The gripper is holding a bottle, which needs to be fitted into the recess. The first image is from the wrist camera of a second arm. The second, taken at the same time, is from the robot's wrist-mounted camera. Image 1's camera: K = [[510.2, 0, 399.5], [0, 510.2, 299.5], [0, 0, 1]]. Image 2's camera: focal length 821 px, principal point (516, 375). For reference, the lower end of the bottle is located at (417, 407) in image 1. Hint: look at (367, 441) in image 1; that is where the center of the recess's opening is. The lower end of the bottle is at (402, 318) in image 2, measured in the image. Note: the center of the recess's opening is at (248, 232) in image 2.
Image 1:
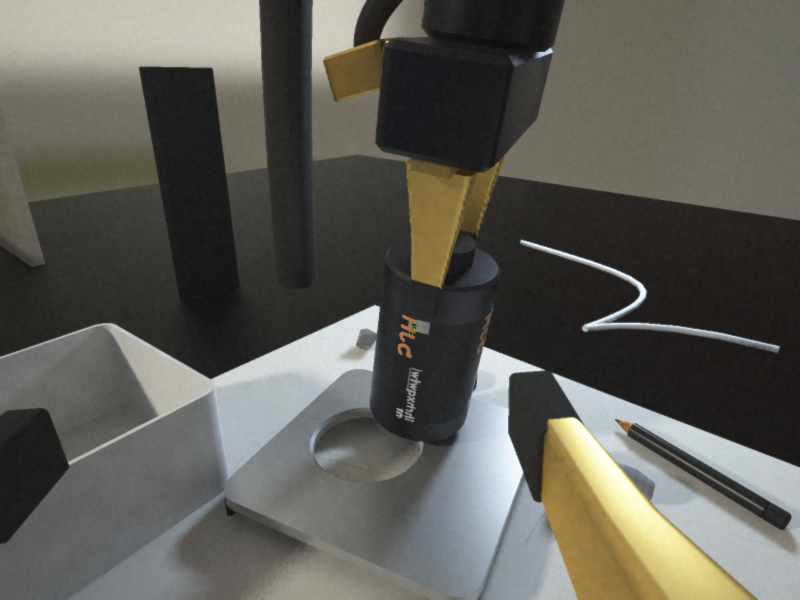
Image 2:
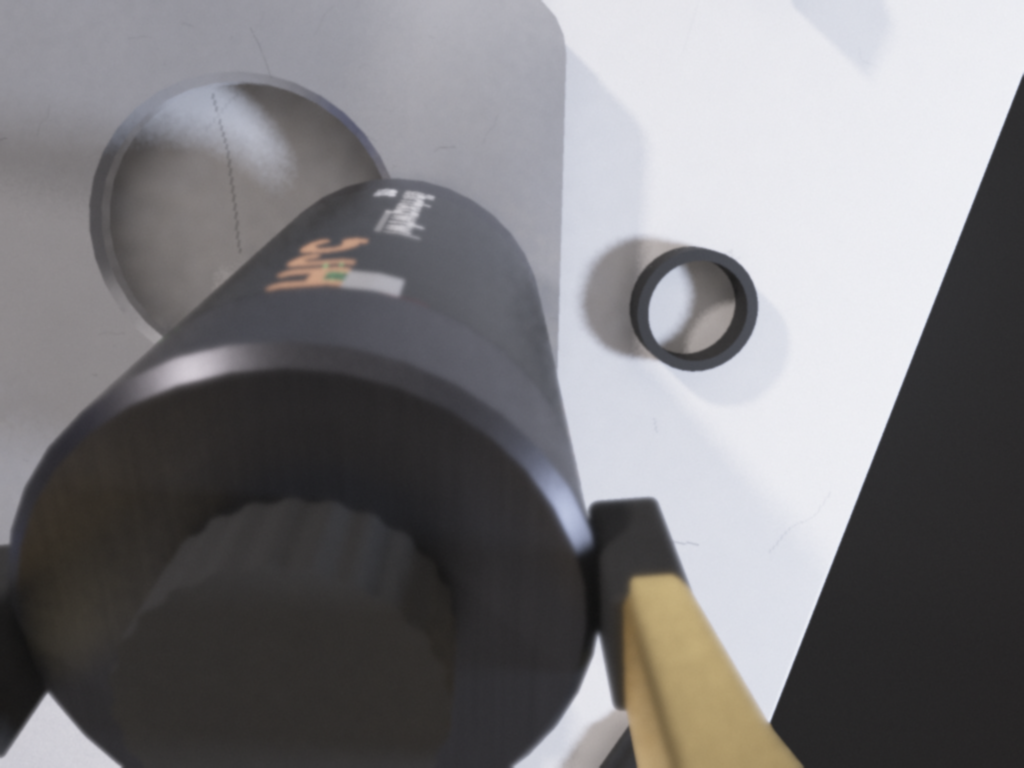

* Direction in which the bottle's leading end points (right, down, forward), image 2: [-0.04, -0.37, 0.93]
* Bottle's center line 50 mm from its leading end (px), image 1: (428, 347)
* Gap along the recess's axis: 9.1 mm
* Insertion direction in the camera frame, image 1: [-0.01, 0.91, 0.41]
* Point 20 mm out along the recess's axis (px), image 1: (366, 415)
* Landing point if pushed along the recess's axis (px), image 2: (403, 312)
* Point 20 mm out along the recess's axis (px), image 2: (228, 239)
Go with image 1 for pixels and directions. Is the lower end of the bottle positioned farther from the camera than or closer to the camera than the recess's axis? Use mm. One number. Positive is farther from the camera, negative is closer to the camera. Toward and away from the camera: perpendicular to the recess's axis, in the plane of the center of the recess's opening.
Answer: 24.0
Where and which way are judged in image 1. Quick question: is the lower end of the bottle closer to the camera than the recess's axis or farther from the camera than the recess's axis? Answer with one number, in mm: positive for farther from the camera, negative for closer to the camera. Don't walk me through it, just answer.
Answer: 24.0
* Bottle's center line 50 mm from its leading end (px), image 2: (376, 404)
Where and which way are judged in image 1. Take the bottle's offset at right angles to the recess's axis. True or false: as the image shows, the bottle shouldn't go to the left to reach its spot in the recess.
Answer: False
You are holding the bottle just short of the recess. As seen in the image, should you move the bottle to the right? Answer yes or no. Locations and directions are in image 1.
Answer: No
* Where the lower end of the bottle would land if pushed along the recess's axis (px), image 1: (417, 418)
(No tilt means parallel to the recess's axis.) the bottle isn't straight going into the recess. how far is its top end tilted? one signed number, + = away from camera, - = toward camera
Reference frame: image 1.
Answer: -7°
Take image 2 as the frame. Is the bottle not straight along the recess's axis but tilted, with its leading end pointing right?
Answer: Yes
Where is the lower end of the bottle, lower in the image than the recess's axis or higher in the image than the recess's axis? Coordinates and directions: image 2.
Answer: Lower
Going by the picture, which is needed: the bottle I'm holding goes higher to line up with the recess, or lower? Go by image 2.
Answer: higher
